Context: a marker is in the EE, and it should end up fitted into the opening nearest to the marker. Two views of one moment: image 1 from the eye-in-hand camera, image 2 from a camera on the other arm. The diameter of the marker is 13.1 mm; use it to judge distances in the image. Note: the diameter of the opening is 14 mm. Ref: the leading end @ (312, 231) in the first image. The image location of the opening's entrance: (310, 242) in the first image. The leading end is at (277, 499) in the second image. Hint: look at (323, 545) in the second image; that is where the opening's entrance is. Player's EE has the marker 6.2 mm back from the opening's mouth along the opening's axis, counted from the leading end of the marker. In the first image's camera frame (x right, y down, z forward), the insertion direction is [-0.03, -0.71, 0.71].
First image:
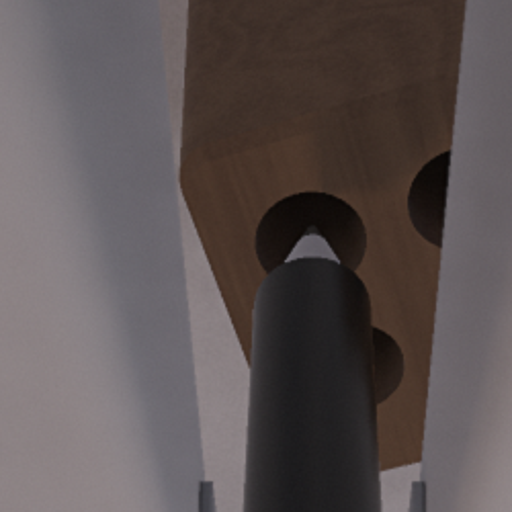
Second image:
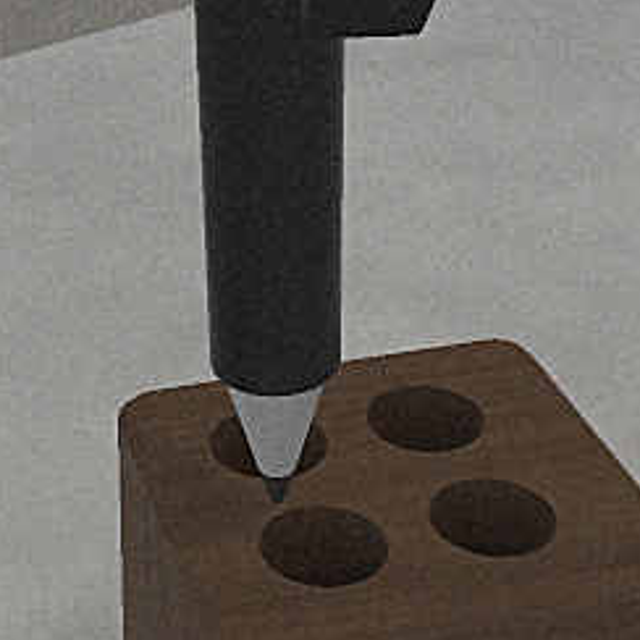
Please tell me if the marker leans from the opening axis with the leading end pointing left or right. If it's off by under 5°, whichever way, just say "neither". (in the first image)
neither
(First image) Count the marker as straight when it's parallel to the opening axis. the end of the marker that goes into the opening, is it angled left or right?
right
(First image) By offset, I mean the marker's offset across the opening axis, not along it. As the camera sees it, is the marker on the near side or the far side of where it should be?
the near side
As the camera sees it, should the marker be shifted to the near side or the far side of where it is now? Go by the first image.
the far side
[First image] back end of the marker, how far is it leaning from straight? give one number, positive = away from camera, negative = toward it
-3°
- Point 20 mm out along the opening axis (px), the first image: (316, 332)
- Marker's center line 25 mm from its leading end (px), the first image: (312, 340)
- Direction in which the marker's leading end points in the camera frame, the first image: [0.00, -0.67, 0.74]
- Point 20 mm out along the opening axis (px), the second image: (332, 394)
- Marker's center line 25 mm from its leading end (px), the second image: (274, 304)
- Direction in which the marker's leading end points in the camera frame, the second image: [0.08, 0.80, 0.59]
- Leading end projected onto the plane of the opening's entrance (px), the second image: (275, 544)
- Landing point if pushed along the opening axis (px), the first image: (310, 204)
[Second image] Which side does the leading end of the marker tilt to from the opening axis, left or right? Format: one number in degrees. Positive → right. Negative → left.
3
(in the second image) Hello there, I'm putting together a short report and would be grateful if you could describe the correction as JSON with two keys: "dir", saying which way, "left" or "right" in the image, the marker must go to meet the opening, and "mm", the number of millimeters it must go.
{"dir": "right", "mm": 5}
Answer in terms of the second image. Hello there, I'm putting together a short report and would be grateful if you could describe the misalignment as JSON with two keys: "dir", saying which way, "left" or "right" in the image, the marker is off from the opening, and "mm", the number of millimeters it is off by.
{"dir": "left", "mm": 5}
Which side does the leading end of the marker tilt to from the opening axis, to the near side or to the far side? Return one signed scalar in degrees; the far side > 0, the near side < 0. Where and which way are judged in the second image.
2
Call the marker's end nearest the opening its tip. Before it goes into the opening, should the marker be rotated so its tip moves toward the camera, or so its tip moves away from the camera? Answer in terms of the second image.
It should be rotated so its tip moves toward the camera.
